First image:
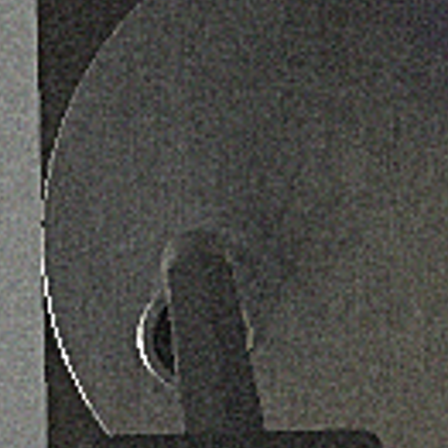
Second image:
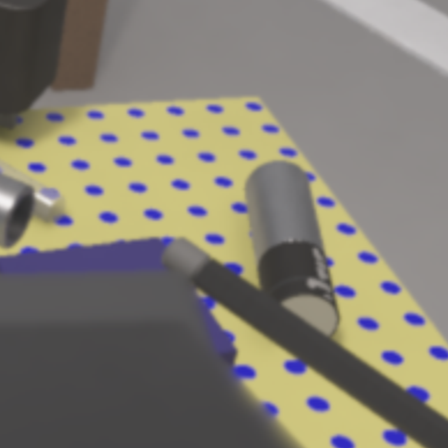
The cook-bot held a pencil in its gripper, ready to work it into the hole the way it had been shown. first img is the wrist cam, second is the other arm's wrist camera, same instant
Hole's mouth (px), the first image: [194, 338]
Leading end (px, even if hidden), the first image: [195, 260]
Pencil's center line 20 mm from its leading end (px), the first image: [204, 319]
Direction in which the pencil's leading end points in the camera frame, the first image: [0.03, -0.41, 0.91]
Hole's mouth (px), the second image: [20, 218]
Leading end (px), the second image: [170, 248]
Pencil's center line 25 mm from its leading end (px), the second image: [264, 314]
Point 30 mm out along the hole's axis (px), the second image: [144, 269]
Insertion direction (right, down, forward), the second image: [-0.84, -0.38, 0.39]
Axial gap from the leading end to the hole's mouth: 30 mm
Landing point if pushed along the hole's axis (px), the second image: [49, 199]
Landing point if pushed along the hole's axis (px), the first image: [215, 230]

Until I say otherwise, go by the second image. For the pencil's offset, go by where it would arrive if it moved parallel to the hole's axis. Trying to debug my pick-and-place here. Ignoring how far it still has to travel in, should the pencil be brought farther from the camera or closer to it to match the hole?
Closer

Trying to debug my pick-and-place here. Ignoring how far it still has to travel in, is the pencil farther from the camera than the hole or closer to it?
Farther

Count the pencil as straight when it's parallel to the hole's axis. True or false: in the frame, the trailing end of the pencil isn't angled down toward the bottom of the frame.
False

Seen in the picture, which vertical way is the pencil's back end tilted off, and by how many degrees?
Down, 12°

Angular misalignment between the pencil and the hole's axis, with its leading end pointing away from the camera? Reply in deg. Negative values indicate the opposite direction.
+4

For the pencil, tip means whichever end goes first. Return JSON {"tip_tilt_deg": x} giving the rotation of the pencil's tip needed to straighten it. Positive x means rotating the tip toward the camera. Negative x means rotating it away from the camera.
{"tip_tilt_deg": 4}

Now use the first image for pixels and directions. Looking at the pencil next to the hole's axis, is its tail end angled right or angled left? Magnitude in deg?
8° right

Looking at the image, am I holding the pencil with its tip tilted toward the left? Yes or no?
Yes
